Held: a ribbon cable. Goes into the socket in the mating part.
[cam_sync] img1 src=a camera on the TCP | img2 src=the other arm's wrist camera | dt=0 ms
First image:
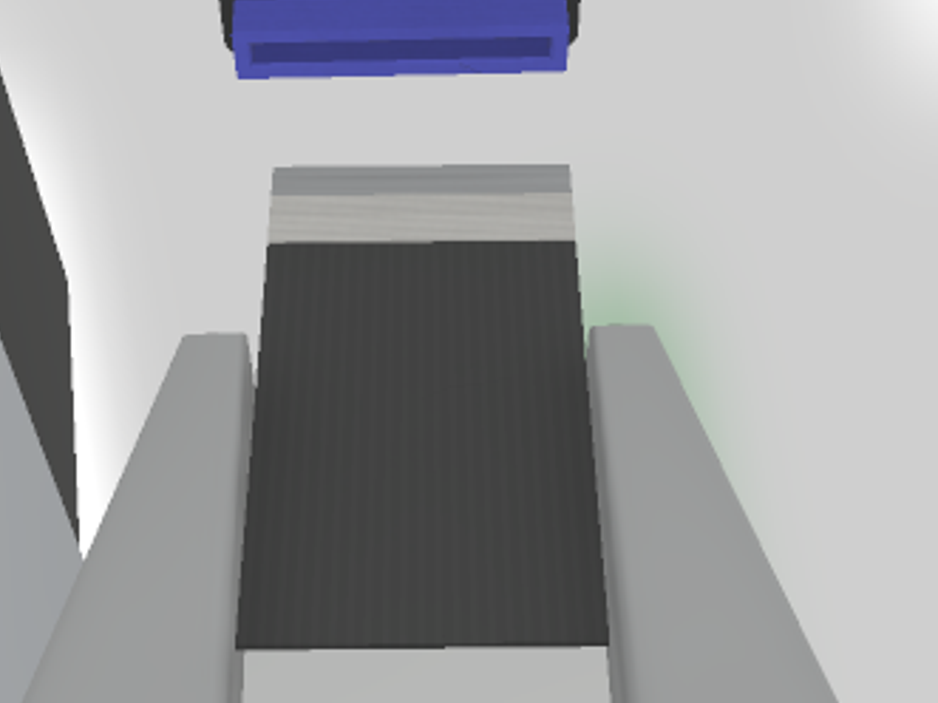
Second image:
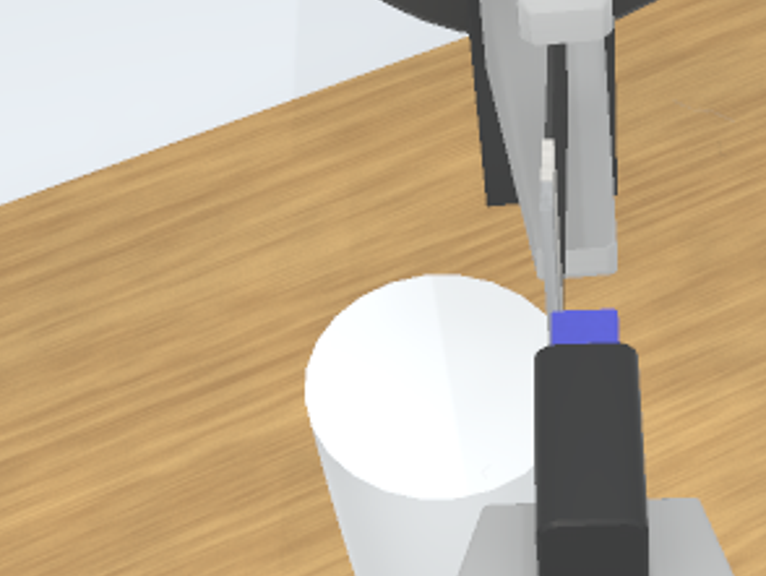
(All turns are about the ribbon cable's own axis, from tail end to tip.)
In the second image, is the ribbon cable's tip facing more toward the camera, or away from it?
Toward

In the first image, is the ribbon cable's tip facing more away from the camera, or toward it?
Away

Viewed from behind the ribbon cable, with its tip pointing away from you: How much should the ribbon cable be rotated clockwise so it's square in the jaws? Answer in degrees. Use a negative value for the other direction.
0

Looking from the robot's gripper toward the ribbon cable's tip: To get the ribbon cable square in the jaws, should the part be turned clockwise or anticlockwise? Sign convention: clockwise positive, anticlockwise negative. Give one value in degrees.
0

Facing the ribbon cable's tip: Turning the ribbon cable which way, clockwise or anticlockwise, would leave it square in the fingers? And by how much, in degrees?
0°
